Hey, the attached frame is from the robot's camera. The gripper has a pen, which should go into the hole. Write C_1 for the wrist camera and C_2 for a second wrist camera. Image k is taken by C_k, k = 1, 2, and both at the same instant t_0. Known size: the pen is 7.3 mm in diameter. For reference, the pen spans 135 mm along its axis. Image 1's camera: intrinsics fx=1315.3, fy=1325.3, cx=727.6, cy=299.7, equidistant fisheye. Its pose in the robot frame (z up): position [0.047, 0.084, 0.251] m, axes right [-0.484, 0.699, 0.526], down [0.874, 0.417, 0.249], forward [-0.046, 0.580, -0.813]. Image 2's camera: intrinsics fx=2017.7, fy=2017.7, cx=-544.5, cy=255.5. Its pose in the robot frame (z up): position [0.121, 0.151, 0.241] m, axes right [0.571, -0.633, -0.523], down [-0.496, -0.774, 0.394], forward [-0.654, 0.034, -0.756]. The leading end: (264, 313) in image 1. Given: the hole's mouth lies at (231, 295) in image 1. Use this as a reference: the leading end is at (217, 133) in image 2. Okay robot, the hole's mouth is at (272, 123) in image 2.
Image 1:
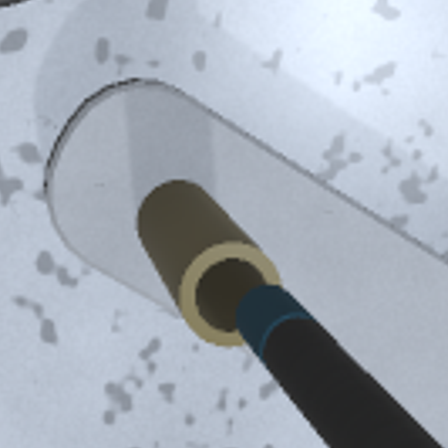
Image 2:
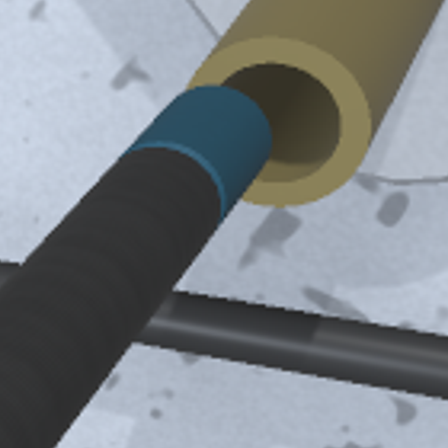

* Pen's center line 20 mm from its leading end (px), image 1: (314, 371)
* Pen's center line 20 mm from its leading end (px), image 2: (128, 241)
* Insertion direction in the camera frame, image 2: [0.52, -0.39, 0.76]
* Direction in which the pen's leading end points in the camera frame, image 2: [0.55, -0.36, 0.76]
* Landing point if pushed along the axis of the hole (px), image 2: (239, 100)
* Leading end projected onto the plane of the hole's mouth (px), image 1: (253, 299)
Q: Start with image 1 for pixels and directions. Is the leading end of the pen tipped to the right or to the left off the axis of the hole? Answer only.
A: Left
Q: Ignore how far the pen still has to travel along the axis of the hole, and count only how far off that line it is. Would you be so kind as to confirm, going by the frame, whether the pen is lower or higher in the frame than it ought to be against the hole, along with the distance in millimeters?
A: Lower, 0.8 mm
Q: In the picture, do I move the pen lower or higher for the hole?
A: Move it higher in the picture.
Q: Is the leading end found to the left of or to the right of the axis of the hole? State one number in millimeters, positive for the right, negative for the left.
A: 2.5
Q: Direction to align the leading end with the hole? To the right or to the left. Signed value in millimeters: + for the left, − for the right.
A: 2.5
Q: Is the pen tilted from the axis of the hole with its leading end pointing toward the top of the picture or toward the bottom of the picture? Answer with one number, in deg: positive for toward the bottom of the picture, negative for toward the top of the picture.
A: -2
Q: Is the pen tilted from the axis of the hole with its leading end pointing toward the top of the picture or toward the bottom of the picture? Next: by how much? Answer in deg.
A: Up, 2 deg
